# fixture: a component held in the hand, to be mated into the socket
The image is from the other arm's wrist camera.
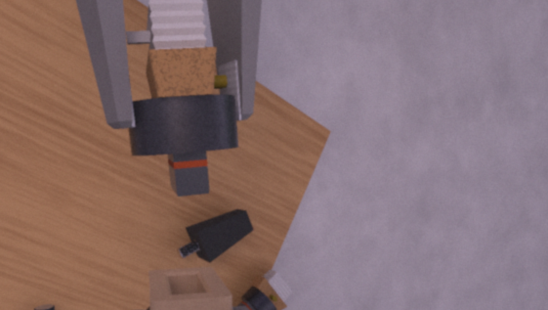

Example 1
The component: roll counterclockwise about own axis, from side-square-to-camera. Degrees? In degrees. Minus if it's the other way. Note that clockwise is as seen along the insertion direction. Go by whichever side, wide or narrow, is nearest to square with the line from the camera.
6
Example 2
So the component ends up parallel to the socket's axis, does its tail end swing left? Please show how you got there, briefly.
Leading end at (188, 190)
30 mm back along its center line: (178, 85)
If it were straight, that would be at (186, 86)
The difference has a component of 7.6 px left
At about 3.53 px/mm, that's 7.6 / 3.53 = 2.2 mm
Its tail end leans asin(2.2 / 30) = 4° that way, so its leading end points right
=> no
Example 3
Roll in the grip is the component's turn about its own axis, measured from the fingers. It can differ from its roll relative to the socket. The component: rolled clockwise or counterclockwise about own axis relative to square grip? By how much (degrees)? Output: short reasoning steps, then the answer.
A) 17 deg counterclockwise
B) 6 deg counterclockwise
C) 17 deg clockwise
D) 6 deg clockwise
Across its leading end, its midline runs from (174, 192) to (203, 189)
Square in the fingers, that would run from (175, 192) to (201, 188)
So it's rolled about 17° clockwise
=> C
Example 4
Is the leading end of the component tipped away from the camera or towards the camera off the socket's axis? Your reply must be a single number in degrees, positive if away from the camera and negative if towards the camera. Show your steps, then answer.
If it were straight, the component would be seen about 87° from end-on
It's seen about 83° from end-on
Its tail end leans 87 - 83 = 4° towards the camera, so its leading end points away from the camera
=> 4
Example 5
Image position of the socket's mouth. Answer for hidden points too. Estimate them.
(185, 281)
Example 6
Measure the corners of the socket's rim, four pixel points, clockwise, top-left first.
(167, 273), (196, 271), (208, 291), (172, 293)
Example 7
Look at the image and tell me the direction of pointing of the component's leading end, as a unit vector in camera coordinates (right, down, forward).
[0.08, 0.98, 0.20]
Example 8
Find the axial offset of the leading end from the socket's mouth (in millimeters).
27.9 mm
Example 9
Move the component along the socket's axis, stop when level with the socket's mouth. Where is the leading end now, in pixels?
(191, 282)
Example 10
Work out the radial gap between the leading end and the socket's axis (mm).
2.0 mm
